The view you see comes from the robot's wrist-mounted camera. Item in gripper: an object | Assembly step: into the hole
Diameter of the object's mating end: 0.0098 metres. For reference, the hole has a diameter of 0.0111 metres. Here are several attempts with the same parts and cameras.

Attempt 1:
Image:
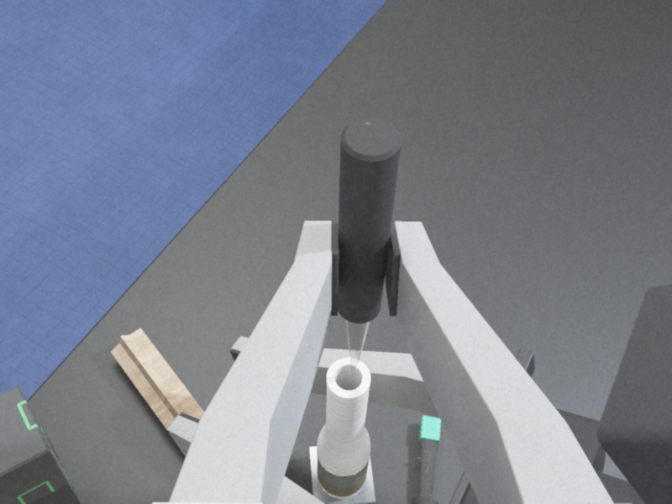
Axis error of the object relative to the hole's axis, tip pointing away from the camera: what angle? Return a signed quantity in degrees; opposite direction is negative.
-1
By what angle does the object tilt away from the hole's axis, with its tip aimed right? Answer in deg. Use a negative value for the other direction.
0
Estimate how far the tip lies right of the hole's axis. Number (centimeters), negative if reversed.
0.19
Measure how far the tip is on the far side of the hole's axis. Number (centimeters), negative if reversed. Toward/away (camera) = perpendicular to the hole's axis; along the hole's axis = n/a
0.15
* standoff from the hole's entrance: 0.37 cm

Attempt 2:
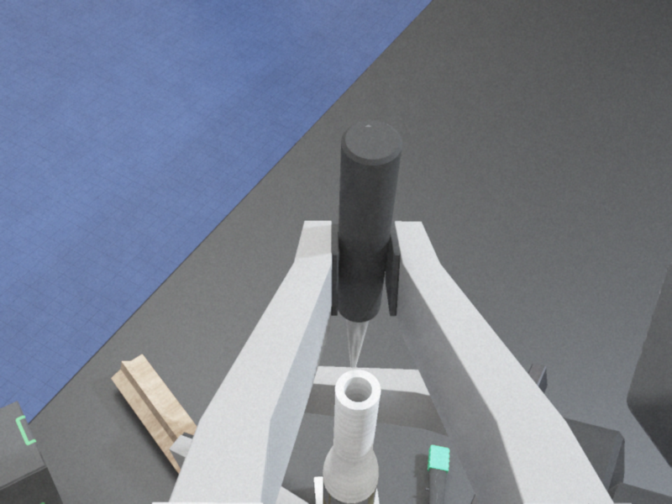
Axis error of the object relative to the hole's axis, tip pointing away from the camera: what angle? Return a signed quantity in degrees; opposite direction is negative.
6
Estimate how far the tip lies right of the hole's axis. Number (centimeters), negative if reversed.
-0.25
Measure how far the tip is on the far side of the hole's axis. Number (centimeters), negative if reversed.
0.94
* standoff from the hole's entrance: 0.07 cm

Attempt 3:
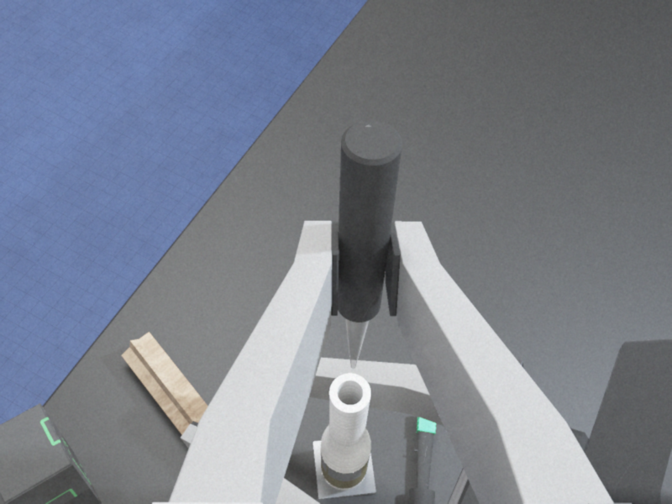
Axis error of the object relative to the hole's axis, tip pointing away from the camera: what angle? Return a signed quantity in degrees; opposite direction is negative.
-3
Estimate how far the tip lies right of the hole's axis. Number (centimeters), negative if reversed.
0.04
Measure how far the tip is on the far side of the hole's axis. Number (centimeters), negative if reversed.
0.15
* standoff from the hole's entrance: 2.49 cm

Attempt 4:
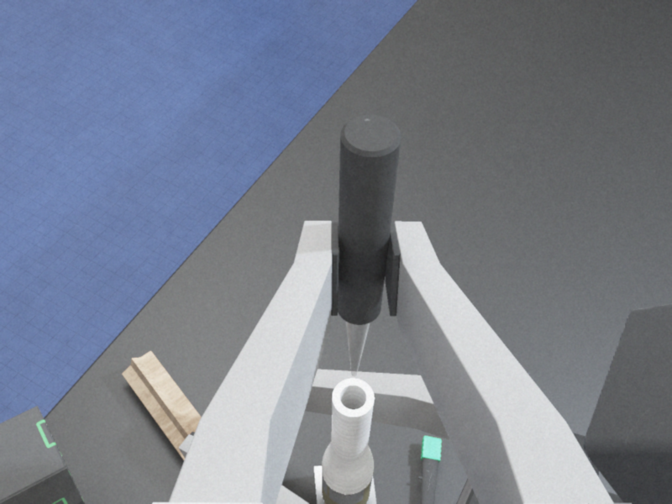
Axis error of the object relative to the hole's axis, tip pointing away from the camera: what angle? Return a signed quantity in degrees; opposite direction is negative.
0
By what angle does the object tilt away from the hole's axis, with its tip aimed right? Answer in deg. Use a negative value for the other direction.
0
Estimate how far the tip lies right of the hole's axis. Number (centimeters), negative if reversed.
-0.04
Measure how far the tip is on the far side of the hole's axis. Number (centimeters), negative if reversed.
-0.04
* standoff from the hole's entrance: 2.07 cm

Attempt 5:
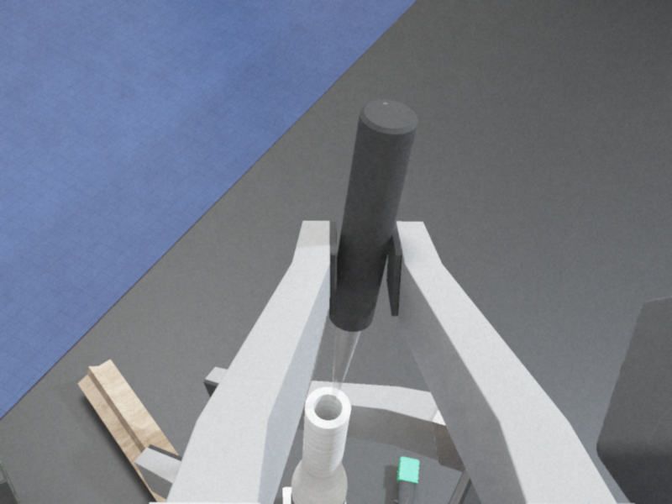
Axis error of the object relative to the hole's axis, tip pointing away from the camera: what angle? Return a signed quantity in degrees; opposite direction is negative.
-6
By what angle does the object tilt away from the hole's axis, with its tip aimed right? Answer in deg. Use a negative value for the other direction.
-2
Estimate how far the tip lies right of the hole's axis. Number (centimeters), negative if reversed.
0.21
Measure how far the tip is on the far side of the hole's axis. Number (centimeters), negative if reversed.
0.24
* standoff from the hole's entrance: 0.31 cm

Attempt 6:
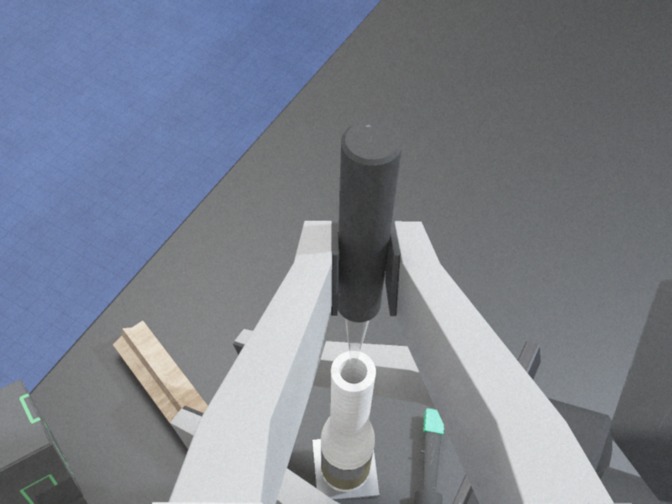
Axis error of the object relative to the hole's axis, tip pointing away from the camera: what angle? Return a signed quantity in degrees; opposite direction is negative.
0
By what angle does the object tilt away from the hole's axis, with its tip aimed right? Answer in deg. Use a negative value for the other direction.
0
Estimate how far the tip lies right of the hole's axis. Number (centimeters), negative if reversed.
-0.02
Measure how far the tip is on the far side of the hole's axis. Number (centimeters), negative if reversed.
0.17
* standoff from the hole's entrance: 0.02 cm

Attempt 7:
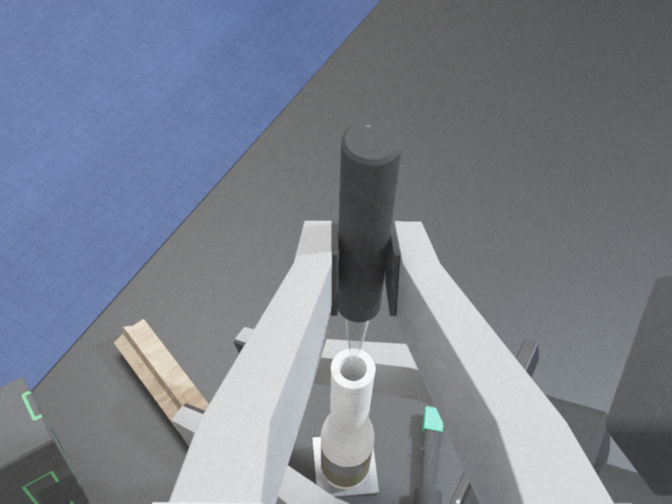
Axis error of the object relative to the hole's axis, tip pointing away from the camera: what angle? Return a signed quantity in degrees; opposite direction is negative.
0
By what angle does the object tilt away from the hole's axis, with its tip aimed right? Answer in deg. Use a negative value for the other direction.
0
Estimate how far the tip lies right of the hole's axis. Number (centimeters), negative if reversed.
0.00
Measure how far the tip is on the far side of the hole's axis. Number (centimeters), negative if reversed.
0.00
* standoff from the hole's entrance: 0.14 cm

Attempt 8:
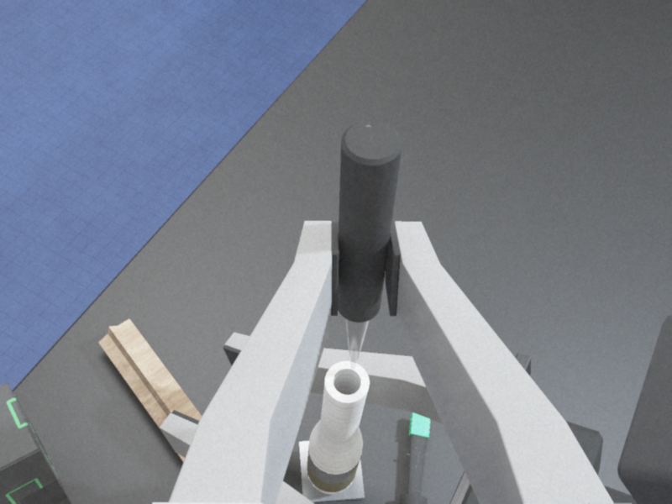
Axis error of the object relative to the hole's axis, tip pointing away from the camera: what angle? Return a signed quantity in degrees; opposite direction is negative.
-1
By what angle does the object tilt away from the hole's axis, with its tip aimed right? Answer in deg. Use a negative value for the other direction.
3
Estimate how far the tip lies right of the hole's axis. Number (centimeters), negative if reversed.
0.13
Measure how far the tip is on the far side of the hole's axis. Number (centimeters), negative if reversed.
0.56
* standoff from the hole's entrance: 0.23 cm
